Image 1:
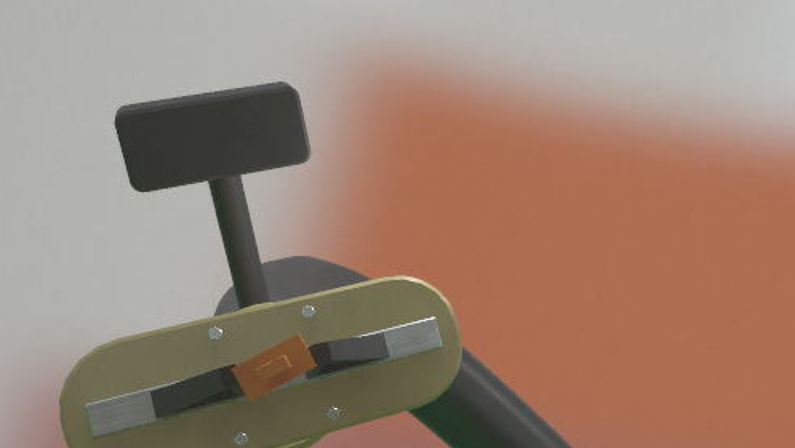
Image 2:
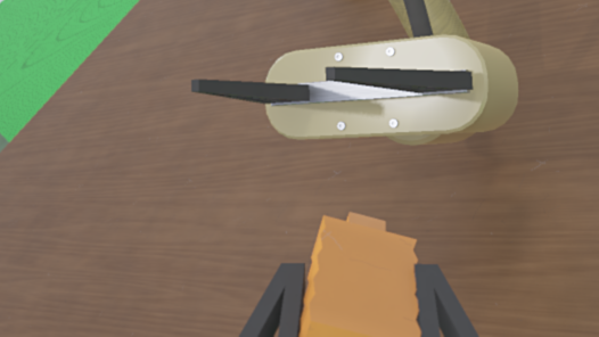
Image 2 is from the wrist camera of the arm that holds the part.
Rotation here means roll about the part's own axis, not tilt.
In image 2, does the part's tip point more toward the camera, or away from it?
Away
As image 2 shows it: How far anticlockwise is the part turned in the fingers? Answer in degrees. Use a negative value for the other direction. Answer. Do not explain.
-15
